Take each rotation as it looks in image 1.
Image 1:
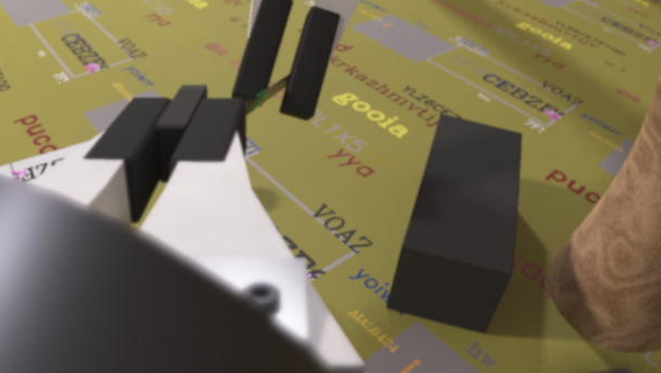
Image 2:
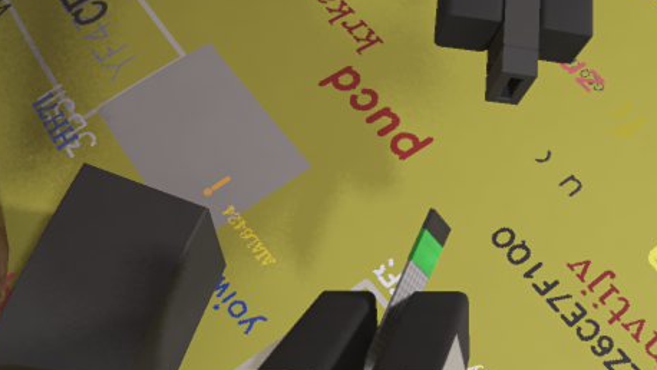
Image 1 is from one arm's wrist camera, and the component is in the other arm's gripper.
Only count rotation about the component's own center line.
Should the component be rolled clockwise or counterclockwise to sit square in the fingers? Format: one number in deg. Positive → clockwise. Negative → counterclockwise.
-16.2
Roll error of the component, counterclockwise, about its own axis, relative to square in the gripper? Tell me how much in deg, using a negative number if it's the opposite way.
-16.2
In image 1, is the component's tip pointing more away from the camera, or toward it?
Toward
